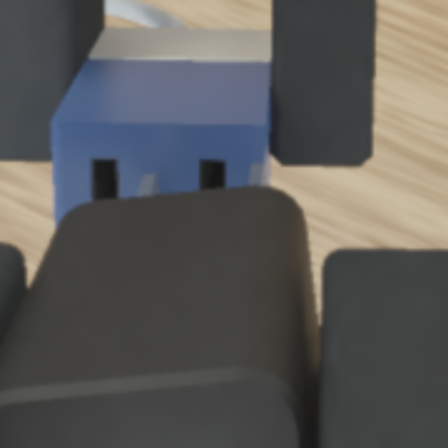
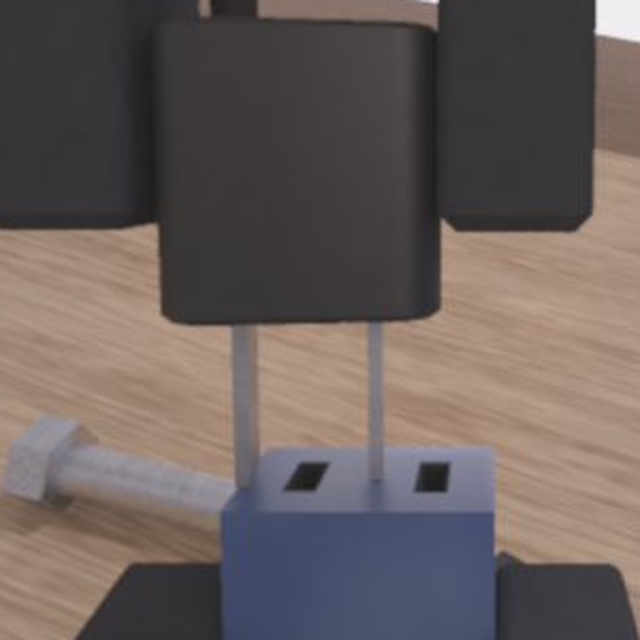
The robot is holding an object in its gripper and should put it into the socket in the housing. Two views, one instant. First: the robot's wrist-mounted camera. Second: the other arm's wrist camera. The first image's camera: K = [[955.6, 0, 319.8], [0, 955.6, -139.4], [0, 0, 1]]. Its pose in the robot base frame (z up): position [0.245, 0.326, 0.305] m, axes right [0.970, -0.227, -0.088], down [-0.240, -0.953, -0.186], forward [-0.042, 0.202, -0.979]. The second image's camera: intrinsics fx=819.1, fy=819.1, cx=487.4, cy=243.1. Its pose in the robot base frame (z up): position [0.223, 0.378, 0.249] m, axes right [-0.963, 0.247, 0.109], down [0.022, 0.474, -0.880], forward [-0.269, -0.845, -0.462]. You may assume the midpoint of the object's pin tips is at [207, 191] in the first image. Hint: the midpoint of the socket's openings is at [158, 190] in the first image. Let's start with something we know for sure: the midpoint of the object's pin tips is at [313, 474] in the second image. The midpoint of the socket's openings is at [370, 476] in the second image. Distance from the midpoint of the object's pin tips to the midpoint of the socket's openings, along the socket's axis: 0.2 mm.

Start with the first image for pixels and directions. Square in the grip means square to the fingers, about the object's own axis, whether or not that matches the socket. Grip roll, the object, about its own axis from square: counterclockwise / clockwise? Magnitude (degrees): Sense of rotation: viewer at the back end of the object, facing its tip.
7° counterclockwise
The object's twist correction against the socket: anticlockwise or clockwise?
The twist correction is clockwise.
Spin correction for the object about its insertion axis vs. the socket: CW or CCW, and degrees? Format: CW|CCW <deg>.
CW 7
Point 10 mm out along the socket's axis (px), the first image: [144, 239]
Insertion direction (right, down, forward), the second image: [-0.01, 1.00, 0.10]
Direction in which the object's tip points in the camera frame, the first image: [-0.01, -0.20, 0.98]
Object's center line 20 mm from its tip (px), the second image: [309, 278]
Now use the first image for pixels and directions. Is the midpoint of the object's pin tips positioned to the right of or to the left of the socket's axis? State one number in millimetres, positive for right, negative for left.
6
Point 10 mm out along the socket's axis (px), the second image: [369, 379]
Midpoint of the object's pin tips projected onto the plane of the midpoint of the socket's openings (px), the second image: [313, 476]
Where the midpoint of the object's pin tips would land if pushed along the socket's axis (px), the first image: [207, 190]
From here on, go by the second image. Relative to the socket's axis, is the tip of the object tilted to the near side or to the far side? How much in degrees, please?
0°
